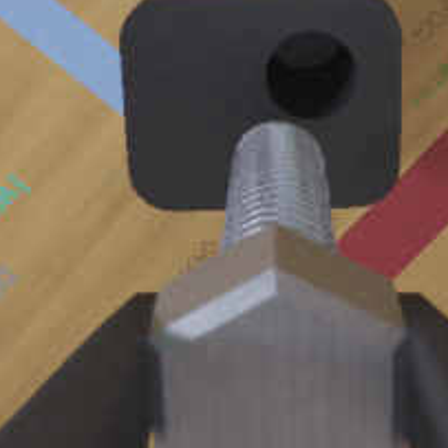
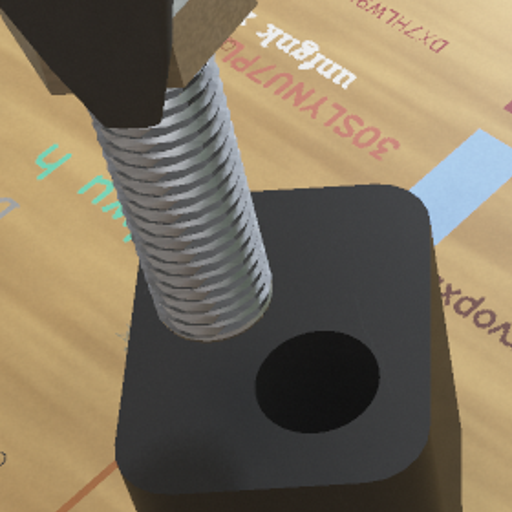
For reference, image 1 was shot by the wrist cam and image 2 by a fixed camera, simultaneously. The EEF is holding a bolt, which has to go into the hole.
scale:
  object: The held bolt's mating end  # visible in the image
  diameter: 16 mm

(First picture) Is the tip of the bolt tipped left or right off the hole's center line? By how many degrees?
0°

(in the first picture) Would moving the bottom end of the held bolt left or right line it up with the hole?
right

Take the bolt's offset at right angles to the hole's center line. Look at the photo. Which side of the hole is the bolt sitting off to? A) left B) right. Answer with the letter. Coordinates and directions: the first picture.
A

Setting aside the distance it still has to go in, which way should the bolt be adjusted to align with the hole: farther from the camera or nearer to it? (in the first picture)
Nearer

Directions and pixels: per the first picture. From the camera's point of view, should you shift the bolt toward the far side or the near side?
The near side
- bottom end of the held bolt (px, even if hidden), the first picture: (278, 161)
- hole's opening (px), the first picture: (311, 75)
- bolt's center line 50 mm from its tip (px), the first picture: (278, 327)
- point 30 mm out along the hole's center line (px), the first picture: (319, 130)
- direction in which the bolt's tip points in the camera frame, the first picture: [0.00, -0.22, 0.98]
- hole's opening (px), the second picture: (317, 380)
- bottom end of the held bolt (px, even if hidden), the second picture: (216, 298)
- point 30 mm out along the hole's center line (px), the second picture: (283, 241)
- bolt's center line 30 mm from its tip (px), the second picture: (170, 147)
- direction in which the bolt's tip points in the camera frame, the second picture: [0.03, 0.65, 0.76]
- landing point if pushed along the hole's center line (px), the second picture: (231, 348)
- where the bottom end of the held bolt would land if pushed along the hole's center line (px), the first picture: (278, 138)

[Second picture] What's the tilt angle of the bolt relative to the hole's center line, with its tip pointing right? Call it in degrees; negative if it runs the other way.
0

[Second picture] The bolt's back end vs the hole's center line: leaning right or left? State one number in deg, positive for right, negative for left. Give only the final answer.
0

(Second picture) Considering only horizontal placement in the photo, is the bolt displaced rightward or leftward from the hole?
It's displaced leftward.

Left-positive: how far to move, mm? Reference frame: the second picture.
-10 mm

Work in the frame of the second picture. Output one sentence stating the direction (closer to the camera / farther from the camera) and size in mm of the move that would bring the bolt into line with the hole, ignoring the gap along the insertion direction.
Move it 9 mm closer to the camera.

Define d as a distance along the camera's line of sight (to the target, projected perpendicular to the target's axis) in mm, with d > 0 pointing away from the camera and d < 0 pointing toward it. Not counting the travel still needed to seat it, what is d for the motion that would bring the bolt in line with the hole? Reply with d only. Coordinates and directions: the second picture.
-9
